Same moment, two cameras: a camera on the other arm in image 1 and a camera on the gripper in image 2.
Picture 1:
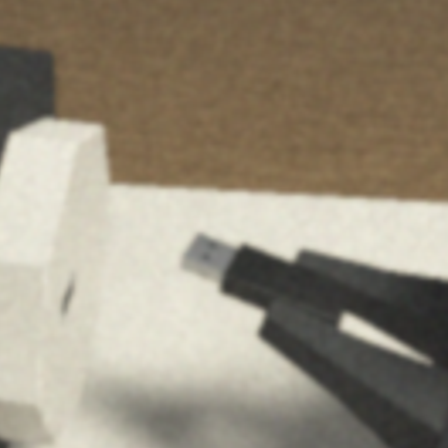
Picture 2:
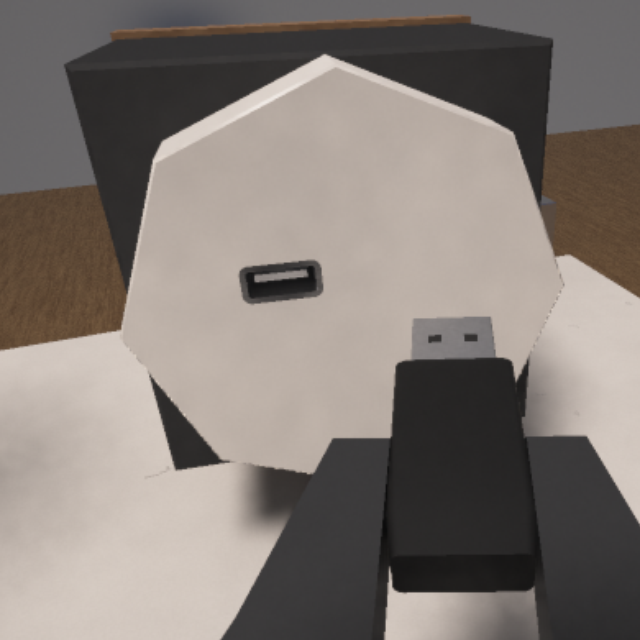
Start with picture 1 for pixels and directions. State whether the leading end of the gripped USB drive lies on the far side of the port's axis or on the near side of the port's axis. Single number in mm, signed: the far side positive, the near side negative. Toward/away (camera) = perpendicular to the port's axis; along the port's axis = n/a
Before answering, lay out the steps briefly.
Picture 1: tip at (188, 249), port at (67, 295)
Picture 2: tip at (451, 328), port at (281, 282)
Let g be the gap along the axis, d the offset away from picture 1's camera, and s the offset downward in picture 1
s ≈ -16.0 mm
In picture 1 it looks 29.8 mm out along the axis: 0.98 g + 0.18 d + 0.01 s = 29.8
In picture 2 it looks 24.7 mm across the axis (right is positive): 0.77 d - 0.64 s = 24.7
Solving: g = 27.1 mm, d = 18.8 mm
So: 18.8
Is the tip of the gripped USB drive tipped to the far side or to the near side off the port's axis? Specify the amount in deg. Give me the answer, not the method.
6 deg to the far side
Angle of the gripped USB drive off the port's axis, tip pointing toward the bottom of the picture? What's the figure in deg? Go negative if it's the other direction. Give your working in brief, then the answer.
Tip at (188, 249)
30 mm back along its center line: (293, 292)
If it were straight, that would be at (301, 264)
The difference has a component of 29.2 px toward the bottom of the picture
At about 3.81 px/mm, that's 29.2 / 3.81 = 7.7 mm
Its rear end leans asin(7.7 / 30) = 15° that way, so its tip points toward the top of the picture
So: -15
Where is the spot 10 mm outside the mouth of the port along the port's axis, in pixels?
(107, 301)
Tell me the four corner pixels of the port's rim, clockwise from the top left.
(73, 272), (73, 287), (62, 320), (61, 304)
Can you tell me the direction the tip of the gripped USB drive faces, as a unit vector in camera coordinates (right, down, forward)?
[-0.91, -0.39, 0.15]
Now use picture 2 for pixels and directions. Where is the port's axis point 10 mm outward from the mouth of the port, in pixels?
(285, 304)
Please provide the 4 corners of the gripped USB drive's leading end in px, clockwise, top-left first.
(412, 317), (491, 315), (490, 339), (413, 341)
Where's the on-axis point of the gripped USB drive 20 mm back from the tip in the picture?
(455, 415)
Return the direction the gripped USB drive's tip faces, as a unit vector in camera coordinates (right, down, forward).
[0.02, -0.63, 0.78]
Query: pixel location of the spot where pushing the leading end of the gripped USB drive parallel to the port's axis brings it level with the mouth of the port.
(413, 265)
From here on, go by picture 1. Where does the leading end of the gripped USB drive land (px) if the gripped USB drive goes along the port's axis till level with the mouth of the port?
(88, 236)
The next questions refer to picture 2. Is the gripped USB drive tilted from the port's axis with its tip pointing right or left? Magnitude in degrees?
15 deg right
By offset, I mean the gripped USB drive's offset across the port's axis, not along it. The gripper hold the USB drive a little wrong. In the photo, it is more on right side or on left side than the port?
Right side
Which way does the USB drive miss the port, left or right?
right
